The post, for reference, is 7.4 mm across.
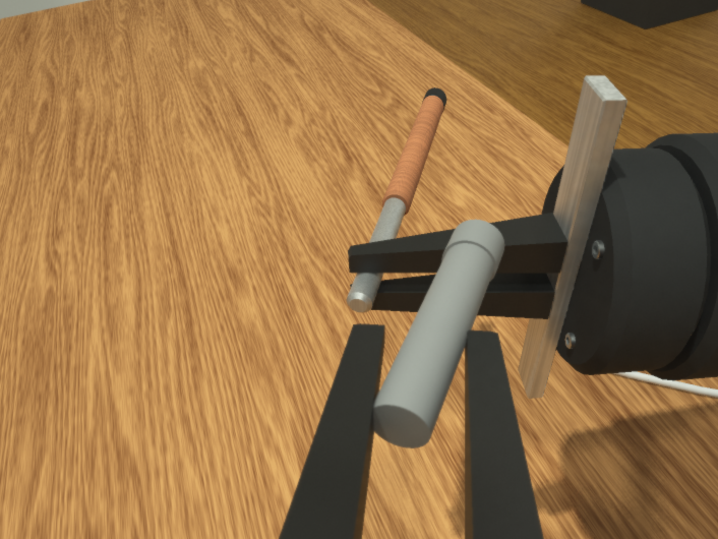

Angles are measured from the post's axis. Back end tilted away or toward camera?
away

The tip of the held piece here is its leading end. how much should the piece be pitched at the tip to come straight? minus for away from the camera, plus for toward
-2°

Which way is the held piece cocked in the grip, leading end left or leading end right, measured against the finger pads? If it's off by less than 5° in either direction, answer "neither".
Right

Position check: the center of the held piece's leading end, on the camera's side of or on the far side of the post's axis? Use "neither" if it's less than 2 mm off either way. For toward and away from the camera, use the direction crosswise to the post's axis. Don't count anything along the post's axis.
Camera's side

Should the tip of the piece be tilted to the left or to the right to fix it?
The tip should be tilted to the left.

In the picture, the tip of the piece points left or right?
right

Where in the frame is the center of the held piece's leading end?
(478,242)

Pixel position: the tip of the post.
(358,305)

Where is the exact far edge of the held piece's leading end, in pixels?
(471,262)

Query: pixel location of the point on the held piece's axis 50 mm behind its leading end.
(412,396)

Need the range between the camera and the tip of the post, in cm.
16.4 cm

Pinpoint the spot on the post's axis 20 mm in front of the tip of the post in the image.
(339,356)

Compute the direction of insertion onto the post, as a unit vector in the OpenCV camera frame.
[0.16, -0.70, 0.69]

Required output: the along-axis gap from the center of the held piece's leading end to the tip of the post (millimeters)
1.8 mm

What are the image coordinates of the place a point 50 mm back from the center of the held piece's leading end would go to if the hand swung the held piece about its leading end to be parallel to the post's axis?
(450,401)
